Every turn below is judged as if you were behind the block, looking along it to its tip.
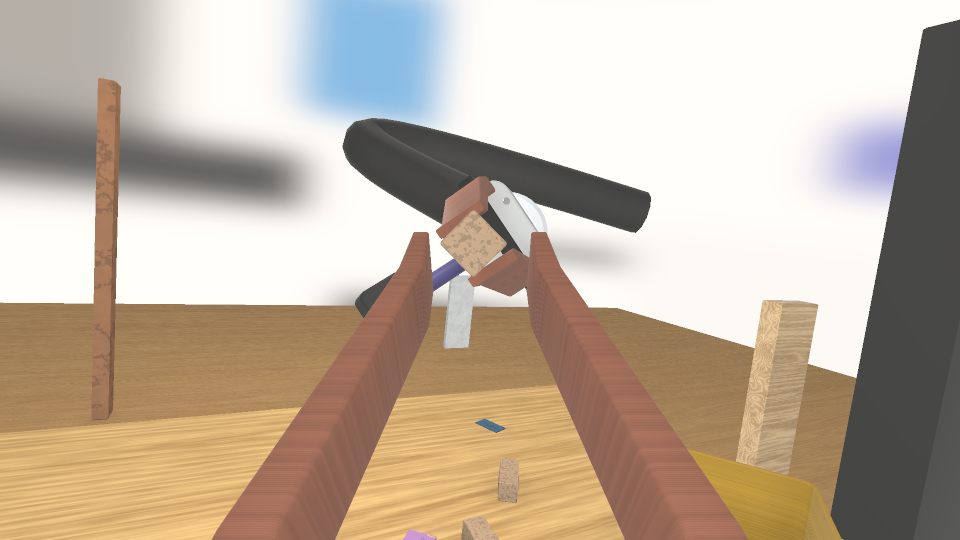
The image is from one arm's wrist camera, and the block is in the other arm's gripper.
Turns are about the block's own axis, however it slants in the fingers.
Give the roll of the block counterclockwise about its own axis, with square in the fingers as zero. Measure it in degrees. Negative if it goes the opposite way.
-11.1
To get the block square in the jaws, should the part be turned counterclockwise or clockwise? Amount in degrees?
Counterclockwise, 11.1°
